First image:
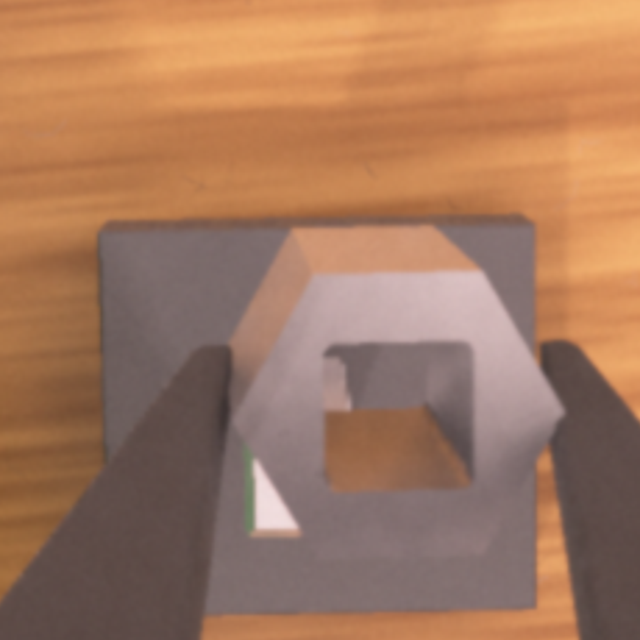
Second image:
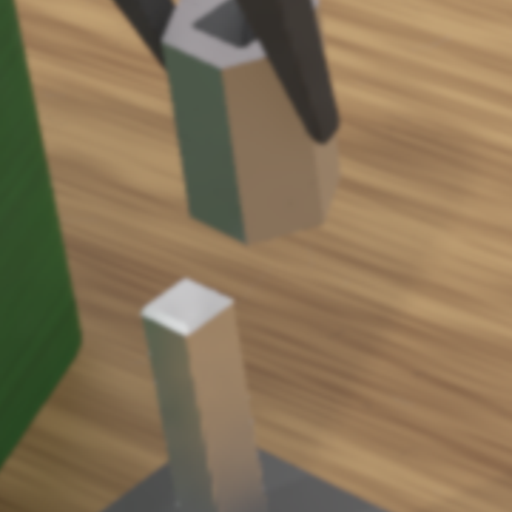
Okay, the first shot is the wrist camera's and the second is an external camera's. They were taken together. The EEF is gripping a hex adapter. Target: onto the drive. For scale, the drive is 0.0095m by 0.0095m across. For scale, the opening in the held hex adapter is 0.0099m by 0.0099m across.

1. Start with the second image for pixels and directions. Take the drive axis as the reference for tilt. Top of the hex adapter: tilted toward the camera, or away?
Toward
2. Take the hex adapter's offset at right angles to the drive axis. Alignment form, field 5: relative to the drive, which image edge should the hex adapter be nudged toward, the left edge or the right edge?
Left edge
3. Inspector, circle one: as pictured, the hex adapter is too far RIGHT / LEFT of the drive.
Right
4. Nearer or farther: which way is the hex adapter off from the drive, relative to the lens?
Farther
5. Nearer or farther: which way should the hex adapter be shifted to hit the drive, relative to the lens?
Nearer
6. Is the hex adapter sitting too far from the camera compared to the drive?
Yes
